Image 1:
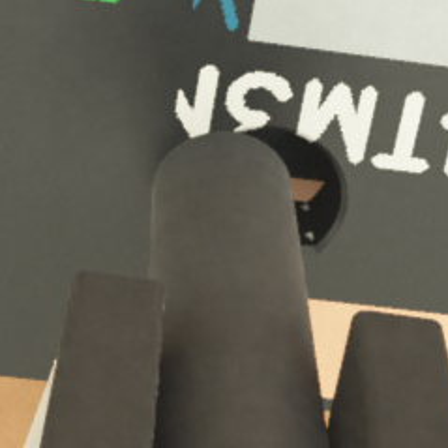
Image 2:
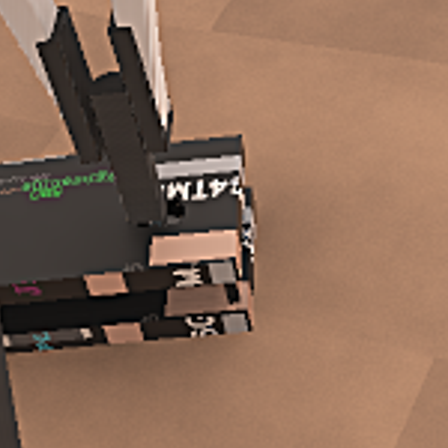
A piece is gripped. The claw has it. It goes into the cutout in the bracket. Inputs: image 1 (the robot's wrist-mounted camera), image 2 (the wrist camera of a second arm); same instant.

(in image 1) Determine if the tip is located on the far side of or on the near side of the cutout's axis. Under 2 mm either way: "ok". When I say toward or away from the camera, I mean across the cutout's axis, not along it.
ok

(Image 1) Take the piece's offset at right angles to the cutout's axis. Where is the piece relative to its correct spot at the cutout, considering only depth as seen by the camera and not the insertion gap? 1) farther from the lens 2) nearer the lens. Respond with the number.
2
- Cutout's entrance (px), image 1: (263, 201)
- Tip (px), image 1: (221, 193)
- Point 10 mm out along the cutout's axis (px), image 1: (271, 273)
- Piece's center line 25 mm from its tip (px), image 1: (233, 402)
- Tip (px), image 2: (147, 213)
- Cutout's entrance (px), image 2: (160, 213)
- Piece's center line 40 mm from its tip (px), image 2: (112, 93)
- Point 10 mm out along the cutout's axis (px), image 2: (151, 185)
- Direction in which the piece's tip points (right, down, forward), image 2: [0.06, 0.59, 0.81]
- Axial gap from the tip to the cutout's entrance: 0.1 mm
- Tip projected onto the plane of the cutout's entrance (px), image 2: (147, 214)
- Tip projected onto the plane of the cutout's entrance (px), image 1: (221, 192)

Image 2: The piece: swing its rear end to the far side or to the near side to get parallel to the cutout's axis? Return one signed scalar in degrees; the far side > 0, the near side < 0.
0.0
